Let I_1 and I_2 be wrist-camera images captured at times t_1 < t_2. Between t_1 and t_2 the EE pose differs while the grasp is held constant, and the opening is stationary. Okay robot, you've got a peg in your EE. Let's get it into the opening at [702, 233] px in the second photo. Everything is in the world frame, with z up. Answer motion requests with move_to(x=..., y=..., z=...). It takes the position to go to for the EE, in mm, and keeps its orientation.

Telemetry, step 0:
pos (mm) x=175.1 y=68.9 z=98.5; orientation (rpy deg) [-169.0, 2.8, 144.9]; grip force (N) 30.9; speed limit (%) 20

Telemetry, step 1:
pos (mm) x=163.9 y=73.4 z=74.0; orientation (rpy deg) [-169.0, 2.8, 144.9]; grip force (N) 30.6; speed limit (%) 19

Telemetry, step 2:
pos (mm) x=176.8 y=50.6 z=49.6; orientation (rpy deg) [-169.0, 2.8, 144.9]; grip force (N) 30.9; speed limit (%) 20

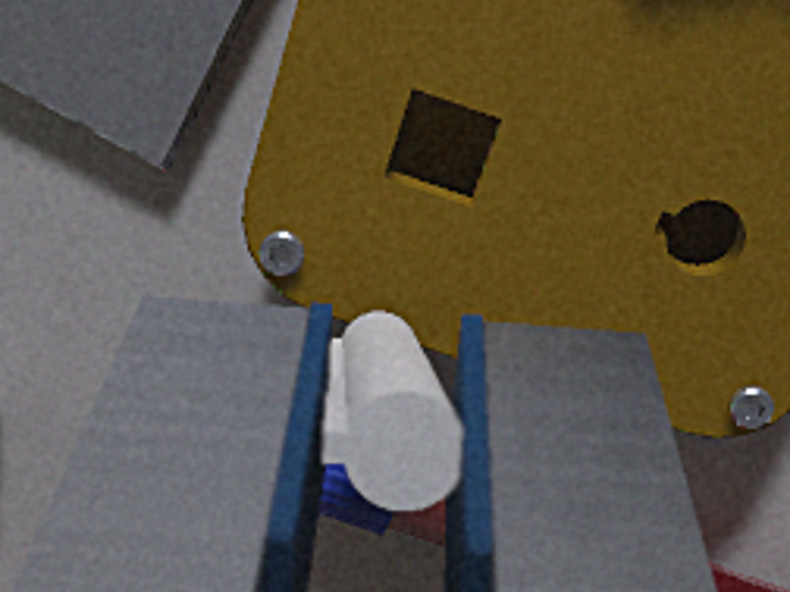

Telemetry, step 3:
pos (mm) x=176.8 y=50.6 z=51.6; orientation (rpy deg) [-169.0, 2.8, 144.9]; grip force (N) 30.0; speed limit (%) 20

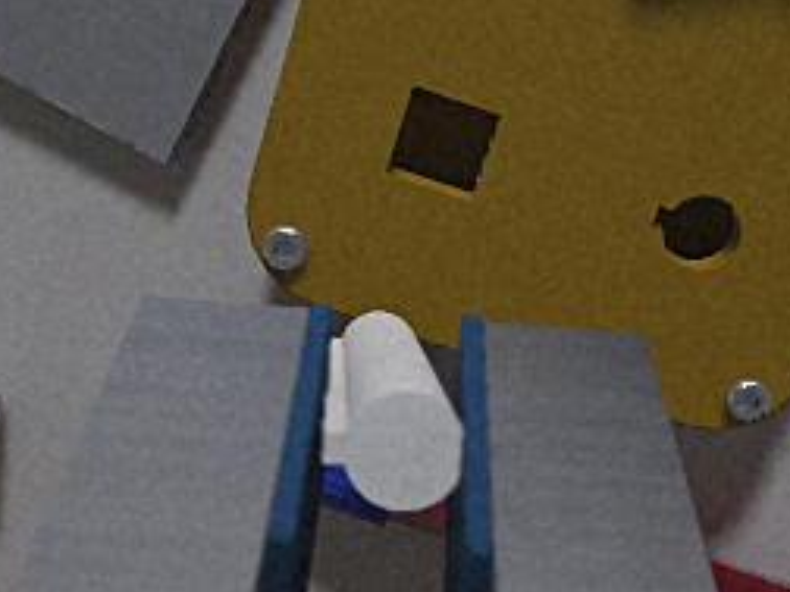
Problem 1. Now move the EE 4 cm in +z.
move_to(x=176.8, y=50.6, z=91.6)

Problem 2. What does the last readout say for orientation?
[-169.0, 2.8, 144.9]

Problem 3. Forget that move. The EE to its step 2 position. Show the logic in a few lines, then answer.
Now at x=176.8 y=50.6 z=51.6
Move by x=0.0 y=0.0 z=-2.0
x: 176.8 + 0.0 = 176.8
y: 50.6 + 0.0 = 50.6
z: 51.6 - 2.0 = 49.6
=> move_to(x=176.8, y=50.6, z=49.6)
